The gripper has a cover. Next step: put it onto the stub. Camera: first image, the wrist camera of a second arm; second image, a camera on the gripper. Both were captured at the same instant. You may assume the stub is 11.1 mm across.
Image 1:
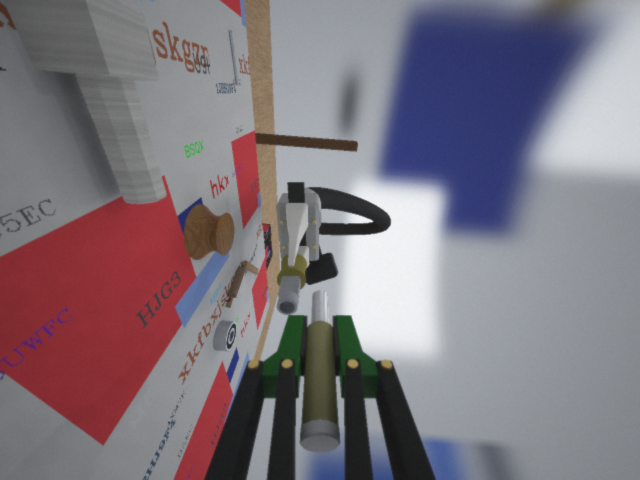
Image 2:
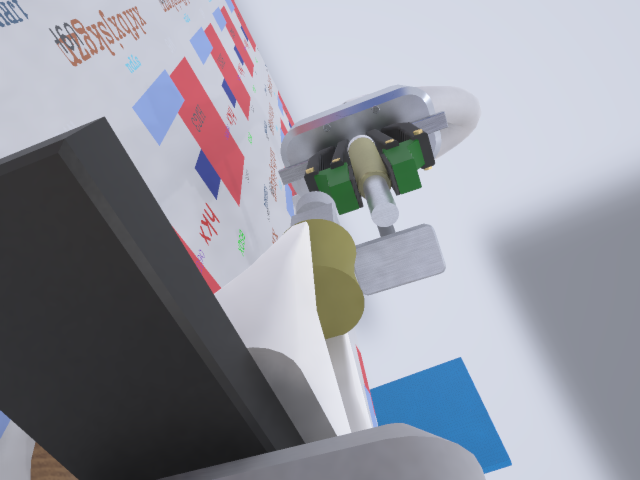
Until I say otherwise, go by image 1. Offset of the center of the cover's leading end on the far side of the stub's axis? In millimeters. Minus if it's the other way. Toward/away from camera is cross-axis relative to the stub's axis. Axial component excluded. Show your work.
Leading end at x=287, y=307, stub at x=320, y=296
Gap along the axis ≈ 2.3 mm
Pushed straight on, it lands at x=286, y=309
Its miss has a component of 16.2 px away from the camera
Scale that way ≈ 1.04 px/mm
Offset = 16.2 / 1.04 = 15.6 mm
Answer: 15.6
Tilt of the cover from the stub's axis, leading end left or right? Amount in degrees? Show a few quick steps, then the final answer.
Leading end at x=287, y=307
50 mm back along its center line: x=293, y=269
If it were straight, that would be at x=293, y=268
The difference has a component of 0.6 px left
At about 1.07 px/mm, that's 0.6 / 1.07 = 0.6 mm
Its tail end leans asin(0.6 / 50) = 1° that way, so its leading end points right
Answer: Right, 1°
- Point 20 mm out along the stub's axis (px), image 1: x=320, y=278
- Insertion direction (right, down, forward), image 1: [0.00, 0.47, -0.88]
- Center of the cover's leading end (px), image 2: x=316, y=209
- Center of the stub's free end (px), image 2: x=385, y=214
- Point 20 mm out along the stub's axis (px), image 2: x=394, y=240
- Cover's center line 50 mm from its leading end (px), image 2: x=316, y=286
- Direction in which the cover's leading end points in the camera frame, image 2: [-0.01, -0.50, 0.87]
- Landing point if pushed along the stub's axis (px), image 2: x=315, y=207
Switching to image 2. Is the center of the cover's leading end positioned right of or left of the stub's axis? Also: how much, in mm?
Left, 26.1 mm
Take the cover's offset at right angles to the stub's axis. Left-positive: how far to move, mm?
-26.1 mm
